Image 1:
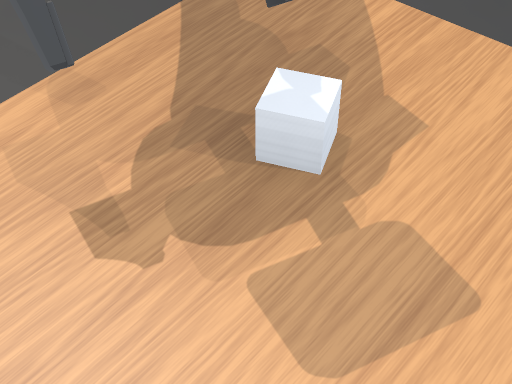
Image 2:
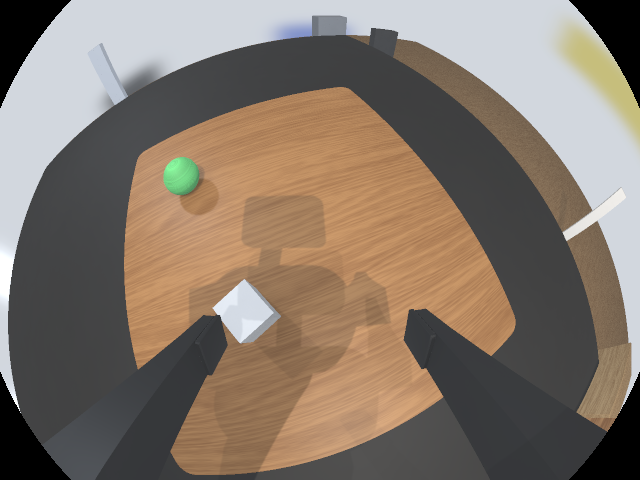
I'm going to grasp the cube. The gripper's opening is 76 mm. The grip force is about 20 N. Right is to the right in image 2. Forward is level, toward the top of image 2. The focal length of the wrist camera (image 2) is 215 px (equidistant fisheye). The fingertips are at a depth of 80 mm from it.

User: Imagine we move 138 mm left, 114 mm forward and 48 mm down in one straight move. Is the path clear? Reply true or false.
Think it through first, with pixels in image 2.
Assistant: Path of the gripper's tip: (315, 333) to (172, 189)
Height above the table: 60 mm to 12 mm
Nothing is in the way.
Answer: true
